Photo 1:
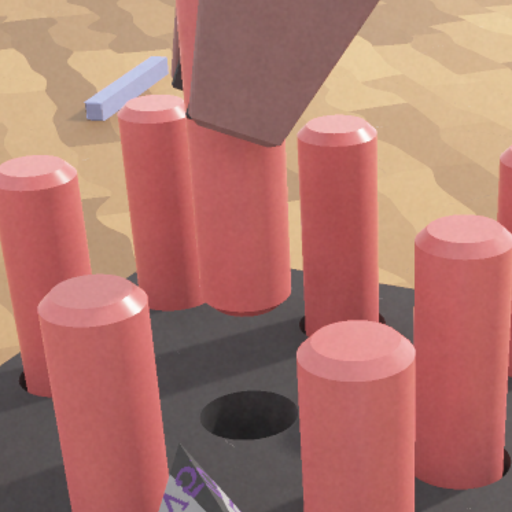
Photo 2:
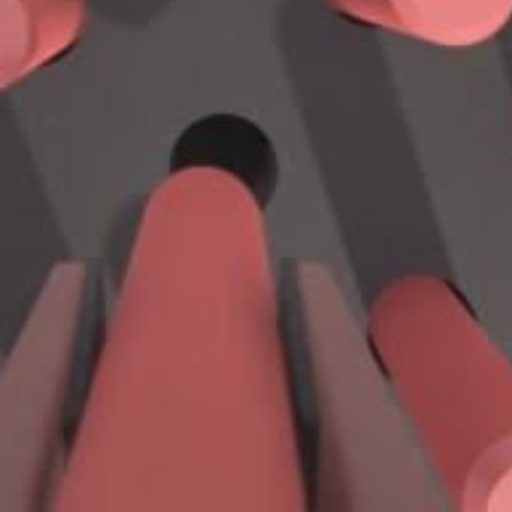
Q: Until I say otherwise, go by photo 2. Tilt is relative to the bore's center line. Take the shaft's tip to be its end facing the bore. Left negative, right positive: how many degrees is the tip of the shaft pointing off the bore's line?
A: 2°
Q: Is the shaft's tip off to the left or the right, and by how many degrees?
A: The right, 2°
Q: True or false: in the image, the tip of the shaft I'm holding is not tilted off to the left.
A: True
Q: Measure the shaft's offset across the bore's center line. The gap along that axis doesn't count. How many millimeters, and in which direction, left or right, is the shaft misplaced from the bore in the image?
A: 3.6 mm, left
